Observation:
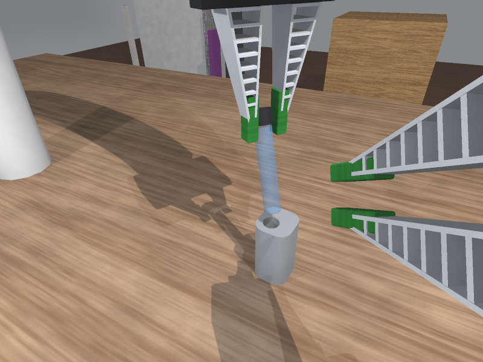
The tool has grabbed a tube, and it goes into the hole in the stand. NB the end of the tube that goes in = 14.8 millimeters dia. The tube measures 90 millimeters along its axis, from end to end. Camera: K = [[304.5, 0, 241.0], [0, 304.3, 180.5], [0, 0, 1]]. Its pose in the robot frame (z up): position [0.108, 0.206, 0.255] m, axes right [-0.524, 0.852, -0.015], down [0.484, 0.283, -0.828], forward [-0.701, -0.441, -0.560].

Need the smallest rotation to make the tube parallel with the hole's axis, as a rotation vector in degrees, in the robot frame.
[-13, 8, 0]
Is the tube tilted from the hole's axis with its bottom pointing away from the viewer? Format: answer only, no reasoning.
no
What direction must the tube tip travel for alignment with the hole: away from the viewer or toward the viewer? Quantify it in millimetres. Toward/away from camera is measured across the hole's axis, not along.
away, 0.8 mm
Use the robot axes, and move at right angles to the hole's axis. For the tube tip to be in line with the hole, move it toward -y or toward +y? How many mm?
-y, 0.9 mm
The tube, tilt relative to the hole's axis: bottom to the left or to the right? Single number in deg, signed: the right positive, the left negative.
9
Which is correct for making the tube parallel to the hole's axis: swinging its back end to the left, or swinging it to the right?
right
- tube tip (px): (272, 210)
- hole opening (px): (271, 222)
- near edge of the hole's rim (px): (270, 228)
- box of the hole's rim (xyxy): [262, 217, 279, 228]
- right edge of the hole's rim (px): (279, 223)
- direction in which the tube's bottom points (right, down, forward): [0.14, 0.93, 0.34]
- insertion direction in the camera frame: [0.02, 0.83, 0.56]
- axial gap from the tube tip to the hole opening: 15.1 mm
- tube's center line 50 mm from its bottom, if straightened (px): (275, 162)
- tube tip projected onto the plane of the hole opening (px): (271, 223)
